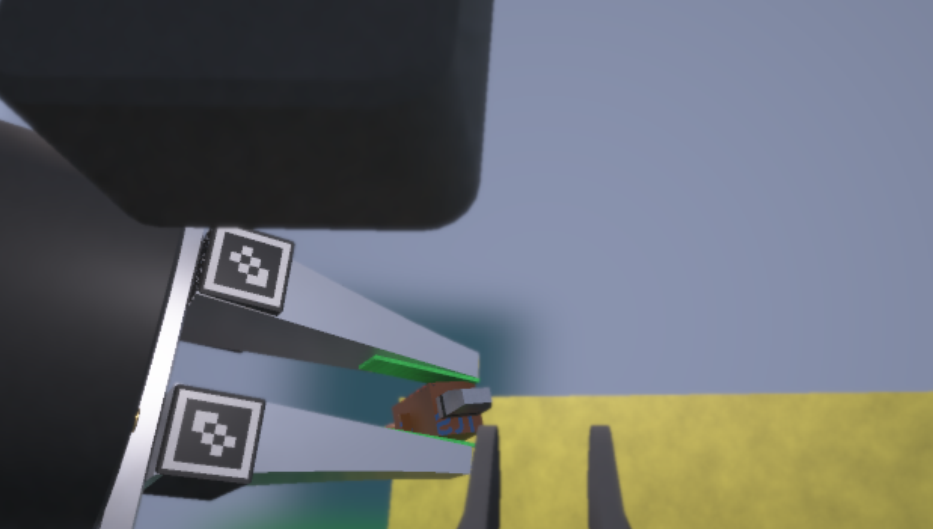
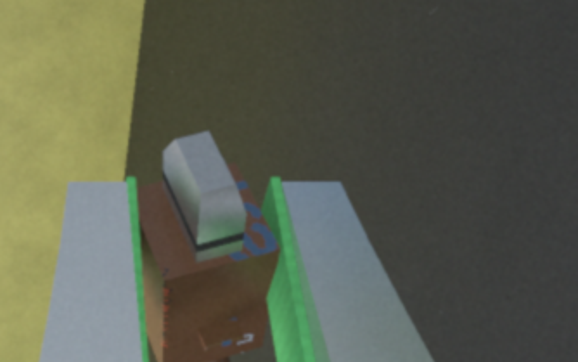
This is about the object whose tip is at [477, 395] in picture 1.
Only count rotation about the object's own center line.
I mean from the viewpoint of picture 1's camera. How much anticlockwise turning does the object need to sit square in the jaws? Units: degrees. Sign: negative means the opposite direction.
-15
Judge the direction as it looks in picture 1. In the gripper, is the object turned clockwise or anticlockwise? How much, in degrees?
Anticlockwise, 15°
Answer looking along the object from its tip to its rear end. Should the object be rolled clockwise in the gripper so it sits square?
Yes
